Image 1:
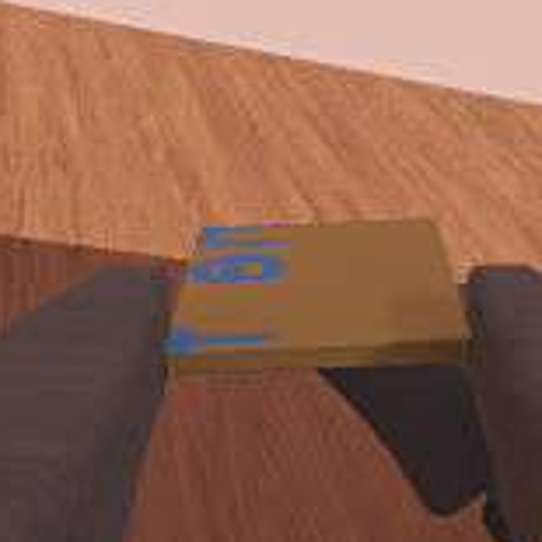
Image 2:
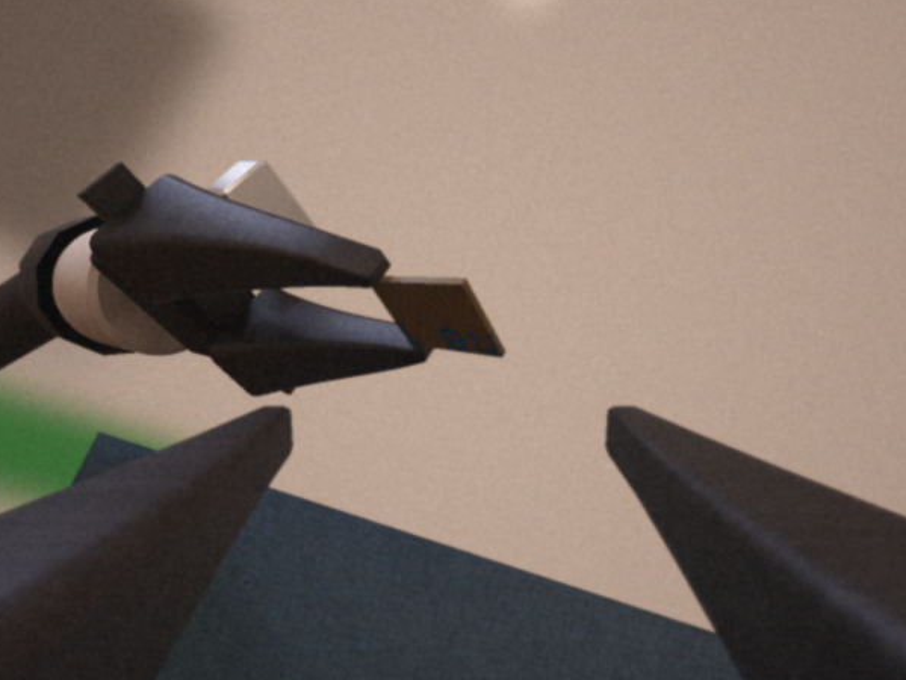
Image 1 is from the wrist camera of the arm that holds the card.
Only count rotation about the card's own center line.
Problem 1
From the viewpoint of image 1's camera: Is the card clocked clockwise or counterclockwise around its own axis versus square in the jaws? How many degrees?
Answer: counterclockwise, 3 degrees
